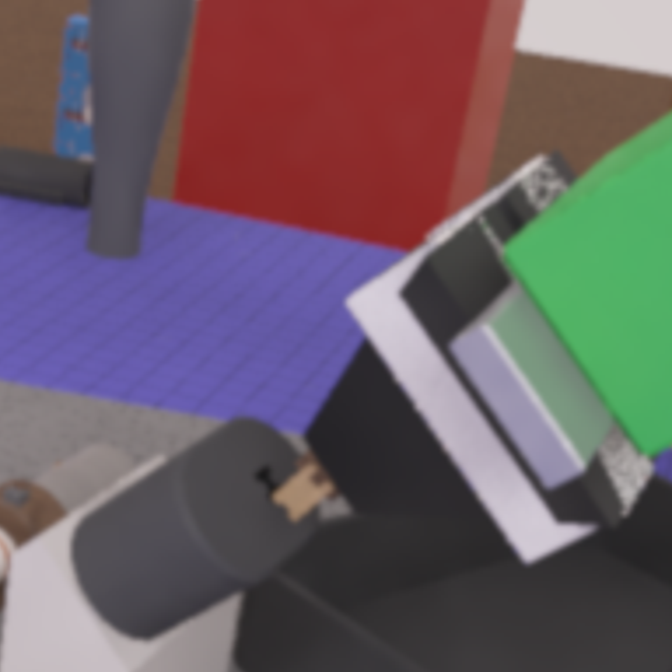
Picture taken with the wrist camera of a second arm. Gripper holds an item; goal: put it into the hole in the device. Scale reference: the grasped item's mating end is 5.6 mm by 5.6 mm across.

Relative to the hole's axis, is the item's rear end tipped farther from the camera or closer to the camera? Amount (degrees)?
Hard to tell from this view: probably between 13.0 degrees closer and 15.0 degrees farther. I'd look again from closer, or from another side.
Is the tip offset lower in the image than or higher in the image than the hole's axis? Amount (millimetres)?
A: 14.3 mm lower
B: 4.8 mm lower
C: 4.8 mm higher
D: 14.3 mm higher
B
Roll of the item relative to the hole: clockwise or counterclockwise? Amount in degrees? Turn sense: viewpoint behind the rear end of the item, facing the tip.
Unclear from this view: probably between 21.0 degrees clockwise and 27.0 degrees counterclockwise. A closer look or another angle would help.
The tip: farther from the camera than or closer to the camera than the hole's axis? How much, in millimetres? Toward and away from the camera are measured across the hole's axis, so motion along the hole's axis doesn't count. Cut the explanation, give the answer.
1.7 mm closer
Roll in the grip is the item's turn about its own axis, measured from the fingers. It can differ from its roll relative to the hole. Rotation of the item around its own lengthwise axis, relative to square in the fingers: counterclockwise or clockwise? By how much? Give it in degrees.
Hard to tell from this view: somewhere between 29.0 degrees clockwise and 19.0 degrees counterclockwise. I'd look again from closer, or from another side.
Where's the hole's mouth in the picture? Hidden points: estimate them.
[269, 483]
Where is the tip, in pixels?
[289, 503]
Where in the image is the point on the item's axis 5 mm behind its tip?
[307, 487]
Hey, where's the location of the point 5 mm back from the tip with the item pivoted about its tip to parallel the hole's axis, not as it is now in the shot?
[311, 490]
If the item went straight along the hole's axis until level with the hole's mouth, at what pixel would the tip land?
[279, 509]
